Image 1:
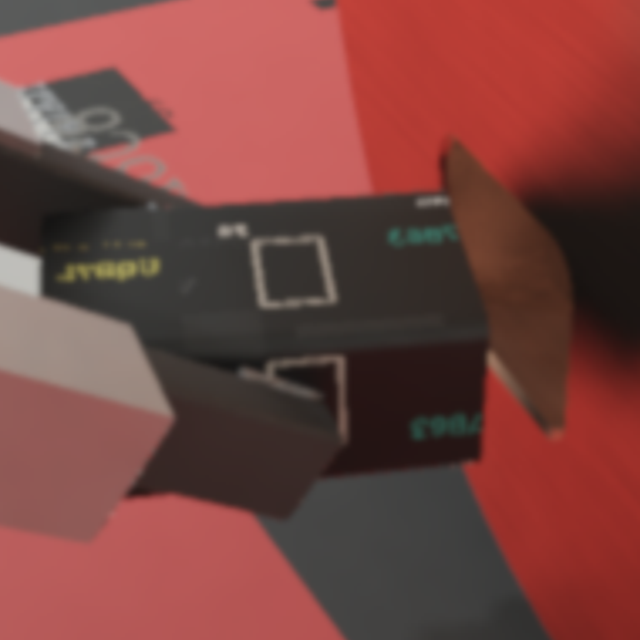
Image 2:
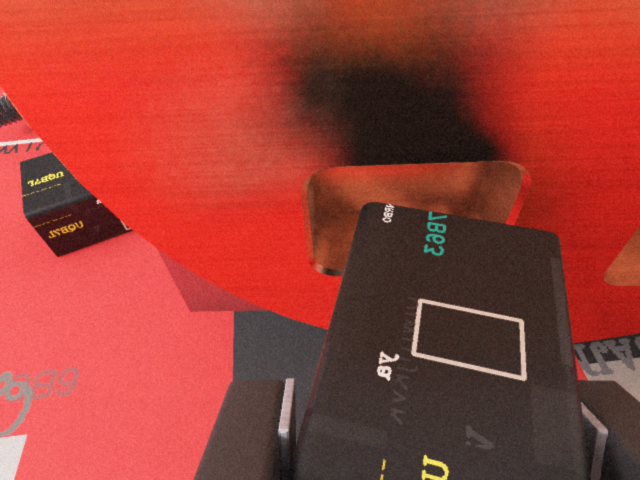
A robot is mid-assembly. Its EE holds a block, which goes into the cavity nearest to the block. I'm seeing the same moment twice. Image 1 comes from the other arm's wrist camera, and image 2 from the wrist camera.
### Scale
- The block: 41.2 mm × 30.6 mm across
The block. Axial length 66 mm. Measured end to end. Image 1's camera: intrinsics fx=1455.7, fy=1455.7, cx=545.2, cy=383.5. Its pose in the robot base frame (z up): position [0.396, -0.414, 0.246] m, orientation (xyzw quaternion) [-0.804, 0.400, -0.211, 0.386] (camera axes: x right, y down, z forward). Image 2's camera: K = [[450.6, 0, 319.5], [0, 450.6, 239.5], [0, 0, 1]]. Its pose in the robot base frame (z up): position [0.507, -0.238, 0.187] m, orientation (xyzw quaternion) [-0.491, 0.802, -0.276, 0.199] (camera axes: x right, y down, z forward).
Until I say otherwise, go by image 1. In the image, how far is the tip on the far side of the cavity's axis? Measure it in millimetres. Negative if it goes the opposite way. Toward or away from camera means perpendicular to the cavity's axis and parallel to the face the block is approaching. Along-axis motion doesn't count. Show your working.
Image 1: tip at x=461, y=323, cavity at x=499, y=285
Image 2: tip at x=444, y=262, cavity at x=408, y=227
Let g be the gap along the axis, d the offset away from image 1's camera, and s the offset downward in image 1
s ≈ 4.7 mm
In image 1 it looks 7.9 mm out along the axis: 0.93 g + 0.37 d = 7.9
In image 2 it looks 6.9 mm across the axis (right is positive): -0.9 d + 0.44 s = 6.9
Solving: g = 10.6 mm, d = -5.4 mm
=> -5.4
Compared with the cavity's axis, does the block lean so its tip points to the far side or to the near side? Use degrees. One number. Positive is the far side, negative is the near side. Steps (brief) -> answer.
If it were straight, the block would be seen about 70° from end-on
It's seen about 80° from end-on
Its back end leans 80 - 70 = 10° to the far side, so its tip points to the near side
=> -10
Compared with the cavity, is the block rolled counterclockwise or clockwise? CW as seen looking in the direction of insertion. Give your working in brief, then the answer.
Across its tip, its midline runs from x=458, y=392 to x=465, y=248
Matched to the cavity, that would run from x=458, y=394 to x=464, y=246
So it's rolled about 2° clockwise
=> Clockwise
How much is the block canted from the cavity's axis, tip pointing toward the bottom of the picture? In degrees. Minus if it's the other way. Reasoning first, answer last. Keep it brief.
Tip at x=461, y=323
30 mm back along its center line: x=282, y=338
If it were straight, that would be at x=292, y=369
The difference has a component of 32.5 px toward the top of the picture
At about 6.16 px/mm, that's 32.5 / 6.16 = 5.3 mm
Its back end leans asin(5.3 / 30) = 10° that way, so its tip points toward the bottom of the picture
=> +10
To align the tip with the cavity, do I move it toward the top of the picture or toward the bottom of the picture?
Up
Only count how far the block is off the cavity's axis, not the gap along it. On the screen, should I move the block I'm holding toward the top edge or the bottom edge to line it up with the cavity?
top
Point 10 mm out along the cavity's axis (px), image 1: x=447, y=298
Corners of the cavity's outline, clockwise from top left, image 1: x=441, y=127, x=569, y=263, x=560, y=449, x=443, y=302
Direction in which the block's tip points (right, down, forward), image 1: [0.97, -0.09, 0.23]
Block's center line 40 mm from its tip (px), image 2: x=428, y=436
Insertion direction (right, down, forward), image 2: [0.00, -0.77, 0.64]
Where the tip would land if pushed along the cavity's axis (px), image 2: x=437, y=227
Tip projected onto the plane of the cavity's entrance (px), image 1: x=517, y=308
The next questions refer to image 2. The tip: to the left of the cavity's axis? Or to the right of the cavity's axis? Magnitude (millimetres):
Right, 6.8 mm
